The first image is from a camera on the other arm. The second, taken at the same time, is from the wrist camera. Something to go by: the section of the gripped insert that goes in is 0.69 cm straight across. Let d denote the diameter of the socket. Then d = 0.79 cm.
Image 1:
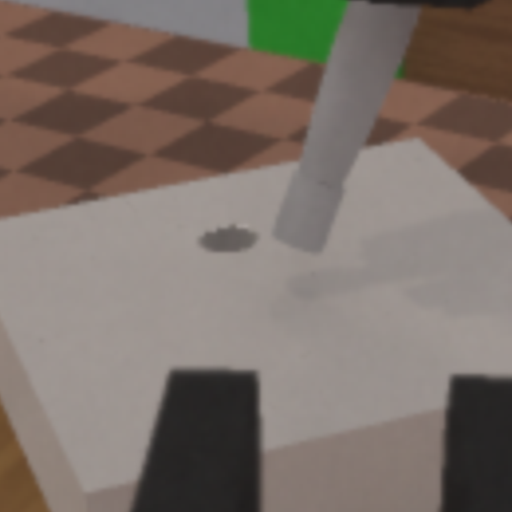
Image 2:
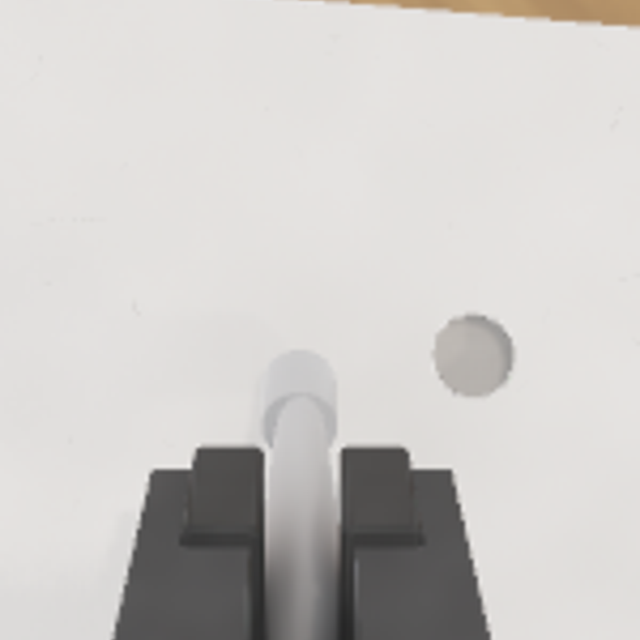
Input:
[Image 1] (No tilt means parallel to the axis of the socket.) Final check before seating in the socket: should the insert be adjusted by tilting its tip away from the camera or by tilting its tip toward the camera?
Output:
It should be adjusted by tilting its tip 15° away from the camera.

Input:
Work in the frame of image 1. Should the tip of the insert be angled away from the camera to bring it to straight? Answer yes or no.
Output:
yes

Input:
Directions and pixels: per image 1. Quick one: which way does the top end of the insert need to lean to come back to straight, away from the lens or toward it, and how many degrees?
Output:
Toward the lens, 15°

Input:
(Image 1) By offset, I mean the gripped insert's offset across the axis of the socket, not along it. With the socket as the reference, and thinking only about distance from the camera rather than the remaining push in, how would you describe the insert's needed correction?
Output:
Further from the camera

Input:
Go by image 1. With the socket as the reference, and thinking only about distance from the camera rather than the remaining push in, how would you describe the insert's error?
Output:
Closer to the camera than the target

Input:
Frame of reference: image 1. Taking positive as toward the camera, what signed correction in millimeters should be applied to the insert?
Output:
-14 mm

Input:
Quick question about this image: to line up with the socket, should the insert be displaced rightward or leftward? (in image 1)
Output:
It should be displaced leftward.

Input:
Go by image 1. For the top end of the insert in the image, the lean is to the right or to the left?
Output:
right

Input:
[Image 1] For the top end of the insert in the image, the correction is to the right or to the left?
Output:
left
